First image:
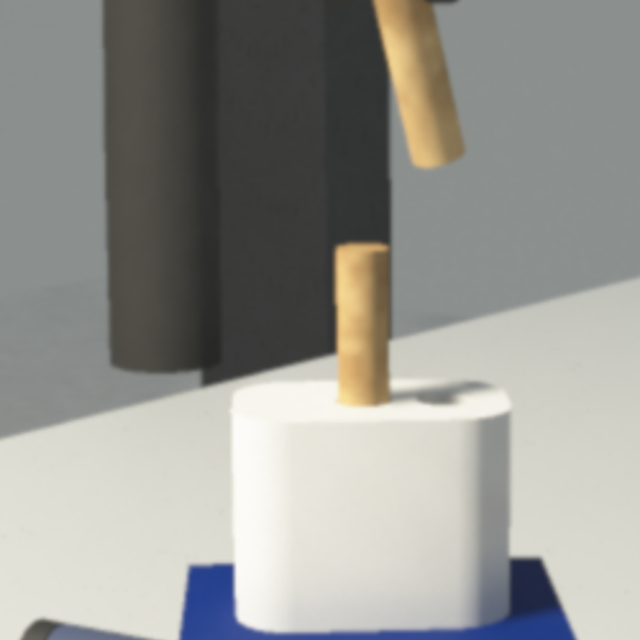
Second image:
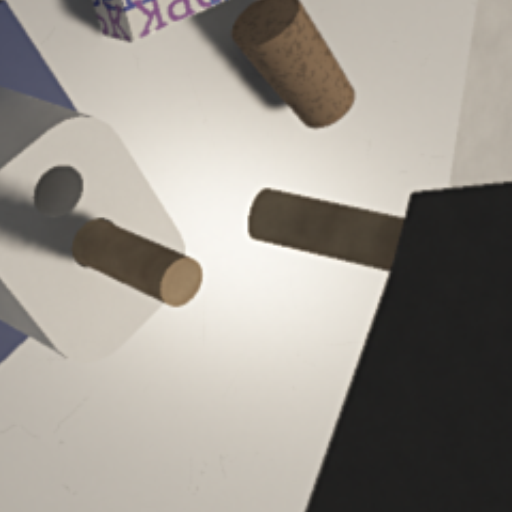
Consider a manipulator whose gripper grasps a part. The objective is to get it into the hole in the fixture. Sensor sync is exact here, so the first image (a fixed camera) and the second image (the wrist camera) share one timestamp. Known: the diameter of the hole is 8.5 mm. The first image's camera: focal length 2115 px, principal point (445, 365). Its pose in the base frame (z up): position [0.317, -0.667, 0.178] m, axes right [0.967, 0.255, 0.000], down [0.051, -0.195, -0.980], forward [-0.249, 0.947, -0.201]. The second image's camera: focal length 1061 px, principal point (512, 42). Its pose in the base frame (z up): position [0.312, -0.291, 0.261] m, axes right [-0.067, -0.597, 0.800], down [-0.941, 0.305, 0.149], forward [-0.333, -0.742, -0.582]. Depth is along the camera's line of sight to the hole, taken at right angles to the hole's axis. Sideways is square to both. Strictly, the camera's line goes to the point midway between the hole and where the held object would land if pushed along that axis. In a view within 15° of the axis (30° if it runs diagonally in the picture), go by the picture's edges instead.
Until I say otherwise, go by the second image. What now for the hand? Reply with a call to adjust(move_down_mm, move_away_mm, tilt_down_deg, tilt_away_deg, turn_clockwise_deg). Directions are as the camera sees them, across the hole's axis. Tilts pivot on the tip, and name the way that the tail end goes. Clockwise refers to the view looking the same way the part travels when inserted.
adjust(7.7, -5.9, 7, -19, 0)
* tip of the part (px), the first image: (438, 155)
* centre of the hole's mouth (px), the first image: (444, 399)
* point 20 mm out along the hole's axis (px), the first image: (444, 268)
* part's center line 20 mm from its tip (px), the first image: (408, 24)
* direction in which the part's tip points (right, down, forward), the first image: [0.21, 0.86, 0.47]
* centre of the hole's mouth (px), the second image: (59, 191)
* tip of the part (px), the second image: (260, 213)
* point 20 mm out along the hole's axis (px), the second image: (133, 222)
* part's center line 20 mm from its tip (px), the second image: (388, 242)
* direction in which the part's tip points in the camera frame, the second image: [-0.95, -0.16, 0.26]
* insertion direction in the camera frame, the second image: [-0.80, -0.15, 0.58]
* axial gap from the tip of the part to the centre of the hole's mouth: 38 mm
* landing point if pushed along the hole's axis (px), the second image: (109, 158)
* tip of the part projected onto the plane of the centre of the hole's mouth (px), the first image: (439, 414)
